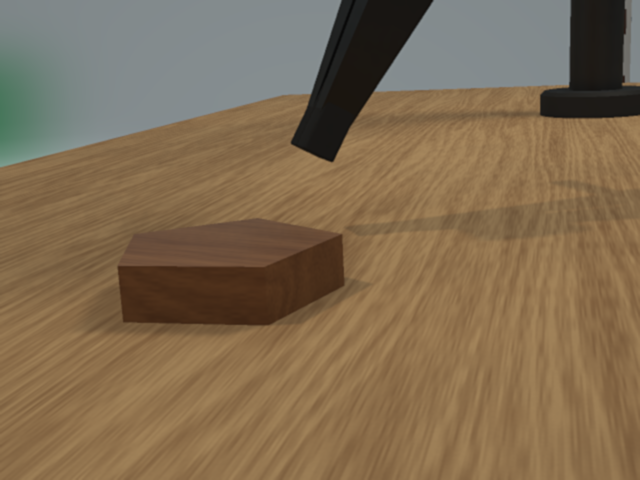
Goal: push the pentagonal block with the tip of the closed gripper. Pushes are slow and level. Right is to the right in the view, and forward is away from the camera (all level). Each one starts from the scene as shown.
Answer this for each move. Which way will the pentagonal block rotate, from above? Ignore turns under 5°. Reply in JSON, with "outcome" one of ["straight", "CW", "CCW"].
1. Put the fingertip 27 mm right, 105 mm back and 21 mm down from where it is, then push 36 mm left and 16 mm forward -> {"outcome": "straight"}
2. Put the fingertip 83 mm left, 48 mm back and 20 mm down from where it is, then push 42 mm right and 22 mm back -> {"outcome": "straight"}
